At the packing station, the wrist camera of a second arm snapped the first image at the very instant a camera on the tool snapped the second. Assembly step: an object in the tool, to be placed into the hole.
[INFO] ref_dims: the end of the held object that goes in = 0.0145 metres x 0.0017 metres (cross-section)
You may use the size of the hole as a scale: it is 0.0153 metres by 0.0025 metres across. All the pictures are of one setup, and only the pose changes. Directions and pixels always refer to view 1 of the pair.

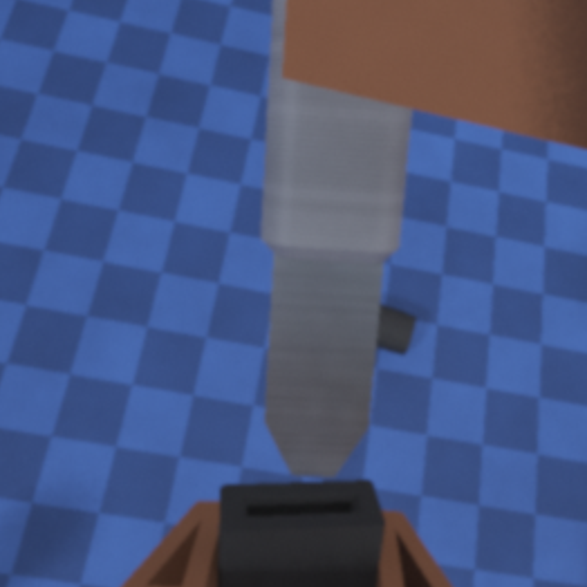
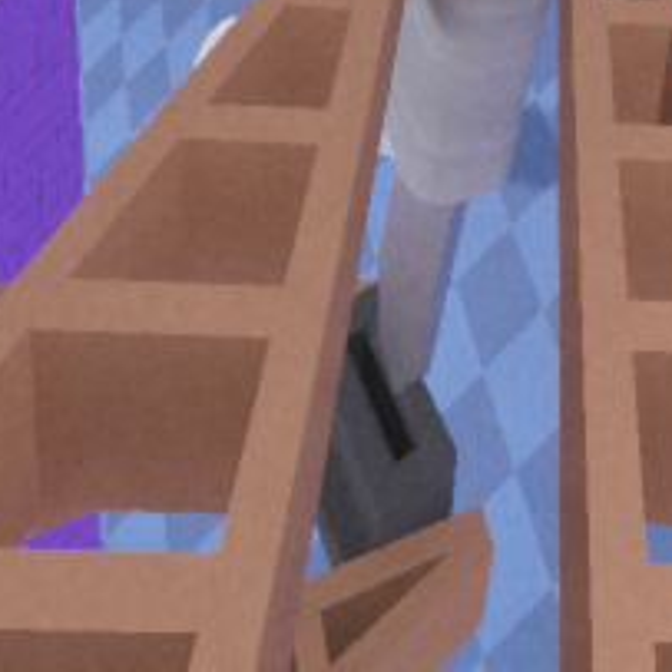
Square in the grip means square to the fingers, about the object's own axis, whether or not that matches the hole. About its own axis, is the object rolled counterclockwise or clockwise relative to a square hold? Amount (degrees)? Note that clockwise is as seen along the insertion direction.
25° counterclockwise
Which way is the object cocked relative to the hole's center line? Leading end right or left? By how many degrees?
1° right
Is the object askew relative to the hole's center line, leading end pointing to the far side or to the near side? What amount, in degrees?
7° to the near side
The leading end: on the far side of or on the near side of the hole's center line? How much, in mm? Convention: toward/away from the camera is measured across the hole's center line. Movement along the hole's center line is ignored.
1.0 mm to the far side
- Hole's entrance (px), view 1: (301,504)
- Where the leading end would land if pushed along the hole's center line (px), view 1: (310,500)

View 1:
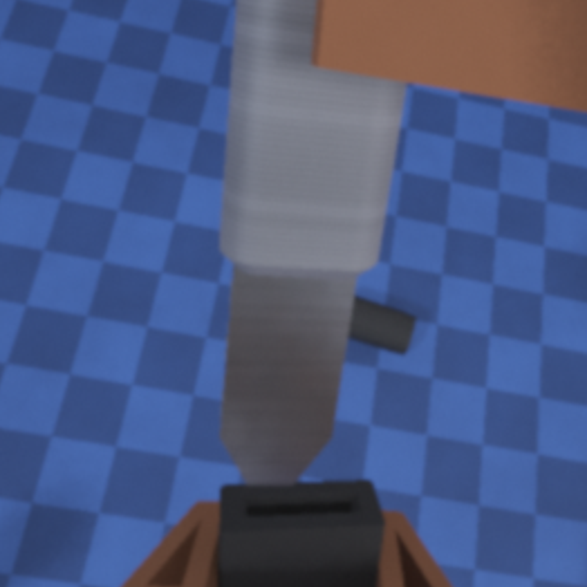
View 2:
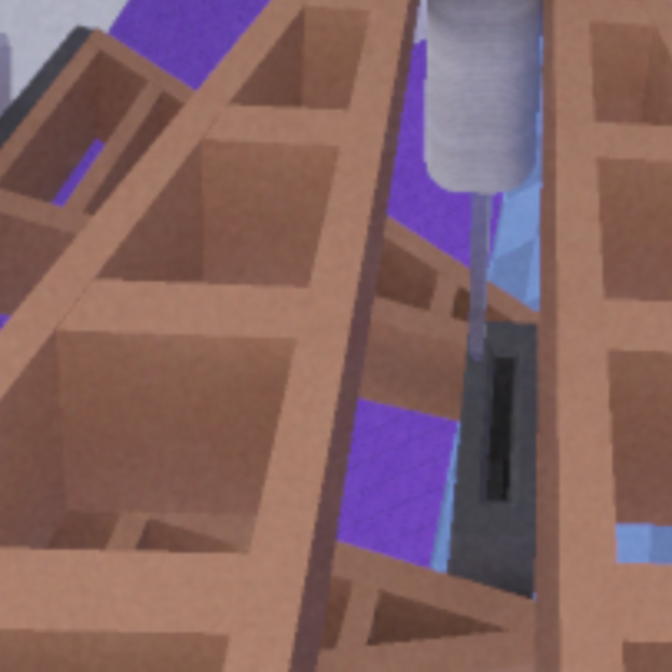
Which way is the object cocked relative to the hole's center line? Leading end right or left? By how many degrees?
3° left
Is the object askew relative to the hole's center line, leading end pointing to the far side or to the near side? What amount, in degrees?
2° to the far side
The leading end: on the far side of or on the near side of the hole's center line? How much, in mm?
4.3 mm to the near side
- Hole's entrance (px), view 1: (301,504)
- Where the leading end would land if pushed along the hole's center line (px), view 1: (267,523)

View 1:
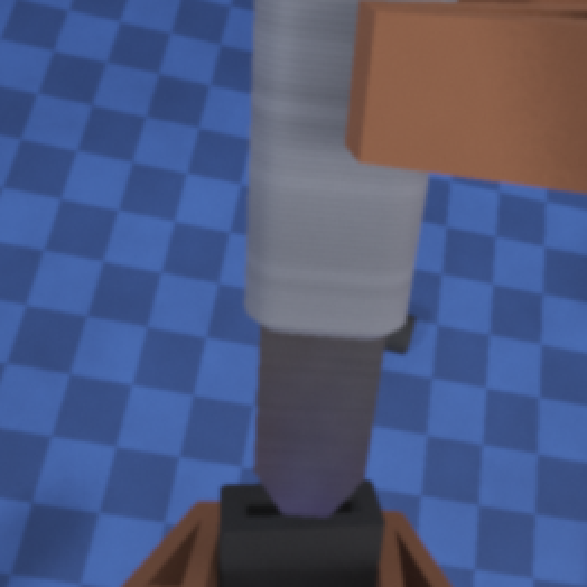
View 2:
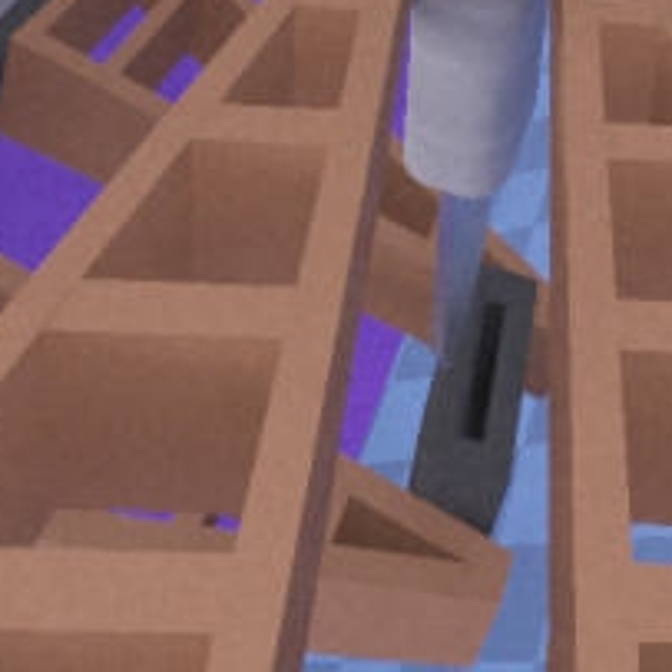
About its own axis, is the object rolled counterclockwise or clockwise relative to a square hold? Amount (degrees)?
16° clockwise
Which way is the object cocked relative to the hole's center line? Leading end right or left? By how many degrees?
1° left
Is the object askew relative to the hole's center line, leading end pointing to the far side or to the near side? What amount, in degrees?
9° to the far side
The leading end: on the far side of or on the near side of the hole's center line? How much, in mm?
4.4 mm to the near side
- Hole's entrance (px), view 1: (301,504)
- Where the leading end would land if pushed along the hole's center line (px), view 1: (304,525)
